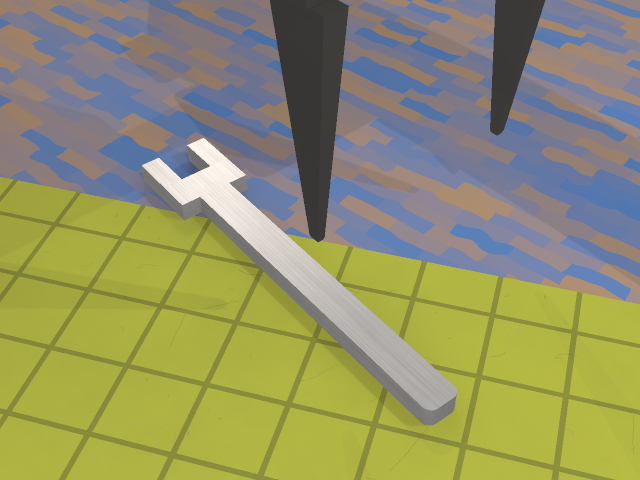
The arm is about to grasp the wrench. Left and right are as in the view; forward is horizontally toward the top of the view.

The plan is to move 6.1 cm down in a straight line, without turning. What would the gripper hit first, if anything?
The wrench
